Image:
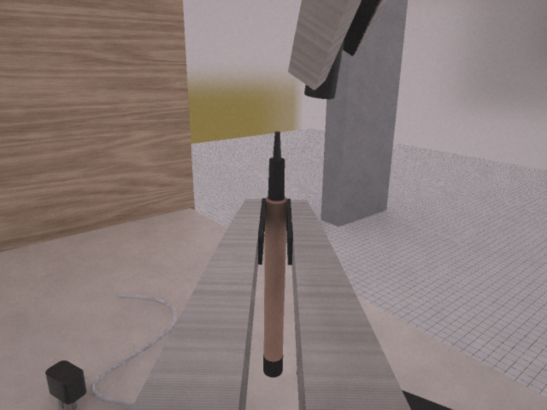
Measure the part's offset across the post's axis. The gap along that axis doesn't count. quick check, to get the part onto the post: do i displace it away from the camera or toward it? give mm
away from the camera, 9.8 mm
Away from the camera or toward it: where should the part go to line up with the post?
Away from it
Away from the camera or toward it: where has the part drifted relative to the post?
Toward it
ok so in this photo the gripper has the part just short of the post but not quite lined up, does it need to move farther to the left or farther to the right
farther to the left
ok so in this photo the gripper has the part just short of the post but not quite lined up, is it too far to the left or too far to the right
too far to the right
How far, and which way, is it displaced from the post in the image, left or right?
14.8 mm right
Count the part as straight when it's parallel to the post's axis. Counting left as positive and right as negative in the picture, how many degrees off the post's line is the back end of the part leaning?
-5.5°
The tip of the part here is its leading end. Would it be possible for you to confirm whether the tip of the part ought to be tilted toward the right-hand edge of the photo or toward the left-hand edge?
It ought to be tilted toward the right-hand edge.
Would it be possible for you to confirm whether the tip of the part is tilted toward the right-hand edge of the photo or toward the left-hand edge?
It is tilted toward the left-hand edge.
